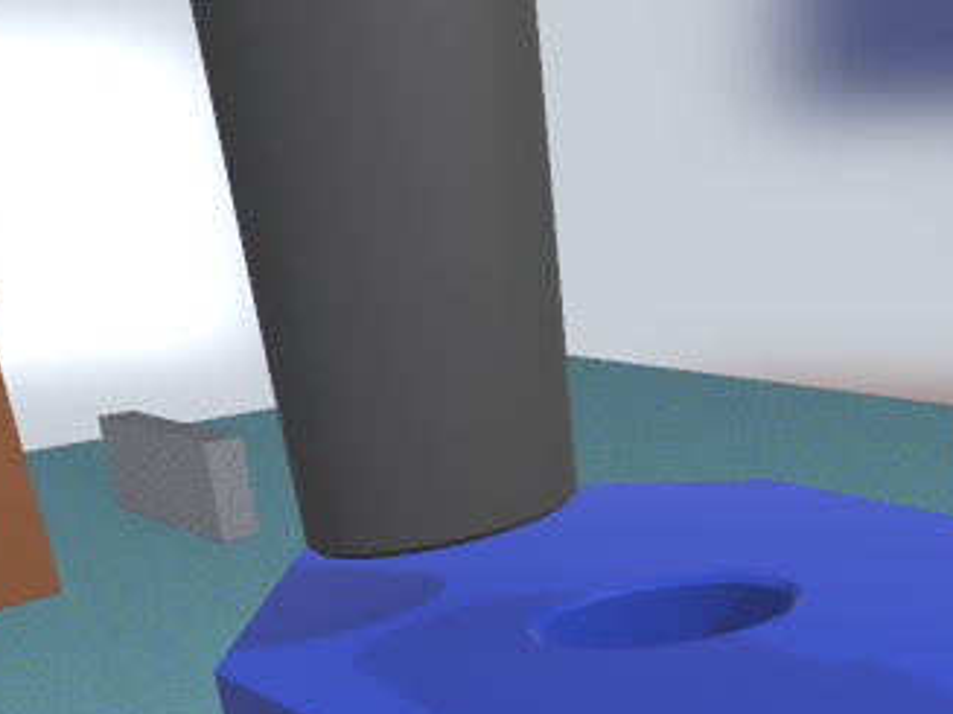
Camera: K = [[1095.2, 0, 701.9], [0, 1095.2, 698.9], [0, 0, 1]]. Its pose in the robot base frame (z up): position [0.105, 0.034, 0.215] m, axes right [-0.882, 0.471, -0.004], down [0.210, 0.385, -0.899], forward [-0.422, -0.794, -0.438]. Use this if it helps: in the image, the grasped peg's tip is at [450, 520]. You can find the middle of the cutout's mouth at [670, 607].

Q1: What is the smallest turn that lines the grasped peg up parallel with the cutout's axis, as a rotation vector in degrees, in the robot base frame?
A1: [1, -2, 0]
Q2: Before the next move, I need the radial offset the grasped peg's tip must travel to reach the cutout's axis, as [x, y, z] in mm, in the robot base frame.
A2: [-22.0, 8.6, 0.0]
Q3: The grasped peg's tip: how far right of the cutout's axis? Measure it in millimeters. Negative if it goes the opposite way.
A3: -23.6
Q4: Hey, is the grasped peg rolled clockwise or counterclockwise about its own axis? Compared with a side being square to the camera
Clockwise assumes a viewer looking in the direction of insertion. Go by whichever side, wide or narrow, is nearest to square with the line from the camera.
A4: counterclockwise
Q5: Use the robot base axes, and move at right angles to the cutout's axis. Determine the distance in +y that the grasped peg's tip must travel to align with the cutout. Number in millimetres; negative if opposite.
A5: 8.6
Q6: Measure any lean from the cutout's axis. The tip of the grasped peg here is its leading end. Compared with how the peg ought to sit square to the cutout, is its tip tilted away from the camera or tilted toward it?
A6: Away from the camera
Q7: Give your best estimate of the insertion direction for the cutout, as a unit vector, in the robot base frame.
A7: [0.00, 0.00, -1.00]
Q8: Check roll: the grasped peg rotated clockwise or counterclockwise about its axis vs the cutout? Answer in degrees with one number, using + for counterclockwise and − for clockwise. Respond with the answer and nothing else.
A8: 13
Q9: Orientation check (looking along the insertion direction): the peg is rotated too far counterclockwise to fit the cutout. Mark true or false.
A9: True
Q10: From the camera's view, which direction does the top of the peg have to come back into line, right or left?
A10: Right
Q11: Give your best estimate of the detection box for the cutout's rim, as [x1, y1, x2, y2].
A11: [536, 575, 794, 645]
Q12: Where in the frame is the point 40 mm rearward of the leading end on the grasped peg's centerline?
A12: [389, 97]
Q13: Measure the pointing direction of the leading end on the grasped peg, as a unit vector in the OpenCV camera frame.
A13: [0.03, 0.88, 0.47]
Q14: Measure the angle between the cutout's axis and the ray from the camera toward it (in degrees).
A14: 69°
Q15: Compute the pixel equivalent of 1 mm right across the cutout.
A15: 8.7
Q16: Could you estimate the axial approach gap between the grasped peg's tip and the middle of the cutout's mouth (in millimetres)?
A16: 11.3 mm
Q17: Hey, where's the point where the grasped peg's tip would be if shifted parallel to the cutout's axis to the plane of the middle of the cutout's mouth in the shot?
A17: [461, 617]
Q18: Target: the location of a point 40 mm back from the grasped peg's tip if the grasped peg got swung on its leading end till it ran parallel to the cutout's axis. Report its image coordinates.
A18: [405, 97]
